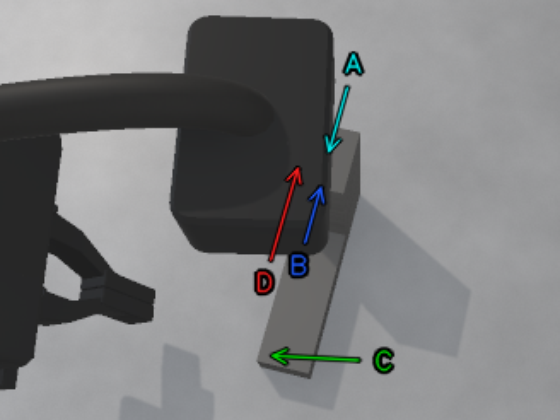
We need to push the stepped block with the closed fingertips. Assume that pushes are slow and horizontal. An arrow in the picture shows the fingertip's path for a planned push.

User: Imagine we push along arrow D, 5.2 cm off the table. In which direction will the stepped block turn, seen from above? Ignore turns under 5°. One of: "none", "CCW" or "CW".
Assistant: CW
